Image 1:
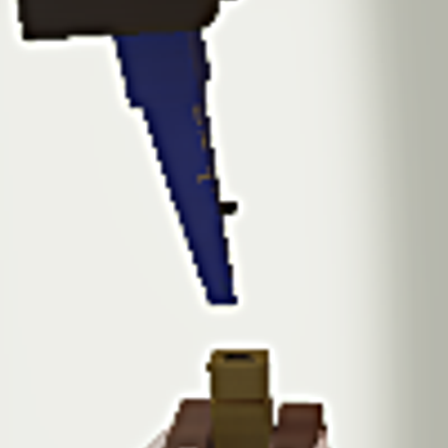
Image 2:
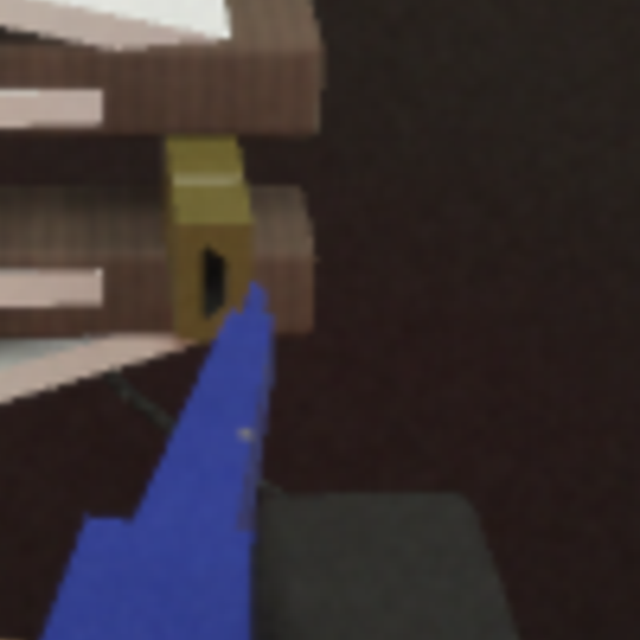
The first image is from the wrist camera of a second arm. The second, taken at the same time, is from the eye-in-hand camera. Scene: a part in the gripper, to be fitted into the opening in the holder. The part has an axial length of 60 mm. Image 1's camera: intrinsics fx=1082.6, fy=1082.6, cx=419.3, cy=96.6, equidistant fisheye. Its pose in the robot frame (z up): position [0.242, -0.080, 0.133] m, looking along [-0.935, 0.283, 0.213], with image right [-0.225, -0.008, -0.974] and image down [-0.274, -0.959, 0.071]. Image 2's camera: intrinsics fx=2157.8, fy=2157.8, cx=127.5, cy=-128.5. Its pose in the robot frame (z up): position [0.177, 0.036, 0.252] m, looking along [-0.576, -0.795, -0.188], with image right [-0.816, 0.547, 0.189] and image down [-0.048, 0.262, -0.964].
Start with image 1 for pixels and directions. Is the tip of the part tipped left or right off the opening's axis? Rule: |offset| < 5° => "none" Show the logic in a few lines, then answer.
Tip at (224, 304)
30 mm back along its center line: (181, 134)
If it were straight, that would be at (212, 116)
The difference has a component of 30.8 px left
At about 6.97 px/mm, that's 30.8 / 6.97 = 4.4 mm
Its back end leans asin(4.4 / 30) = 8° that way, so its tip points right
=> right
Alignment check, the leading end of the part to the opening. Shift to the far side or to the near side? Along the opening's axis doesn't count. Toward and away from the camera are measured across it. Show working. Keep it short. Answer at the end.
Image 1: tip at (224, 304), opening at (238, 357)
Image 2: tip at (258, 315), opening at (213, 283)
Let g be the gap along the axis, d the offset away from image 1's camera, and s the offset to the right in image 1
s ≈ -1.6 mm
In image 1 it looks 8.2 mm out along the axis: 0.88 g + 0.47 d = 8.2
In image 2 it looks 2.6 mm across the axis (right is positive): 1.0 d + 0.05 s = 2.6
Solving: g = 7.9 mm, d = 2.7 mm
=> near side
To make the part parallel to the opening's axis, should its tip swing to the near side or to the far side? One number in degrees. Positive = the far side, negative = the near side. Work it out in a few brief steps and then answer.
If it were straight, the part would be seen about 65° from end-on
It's seen about 55° from end-on
Its back end leans 65 - 55 = 10° to the near side, so its tip points to the far side
=> -10
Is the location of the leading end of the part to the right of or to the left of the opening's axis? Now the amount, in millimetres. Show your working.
Tip at (224, 304), opening at (238, 357)
Gap along the axis ≈ 7.9 mm
Pushed straight in, it lands at (227, 349)
Its miss has a component of 10.1 px left
Scale that way ≈ 6.4 px/mm
Offset = 10.1 / 6.4 = 1.6 mm
=> left, 1.6 mm
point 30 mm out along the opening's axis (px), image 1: (226, 173)
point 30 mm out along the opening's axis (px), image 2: (252, 551)
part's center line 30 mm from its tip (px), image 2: (196, 549)
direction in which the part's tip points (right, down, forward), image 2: [0.17, -0.21, 0.96]
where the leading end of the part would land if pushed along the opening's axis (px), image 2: (248, 256)
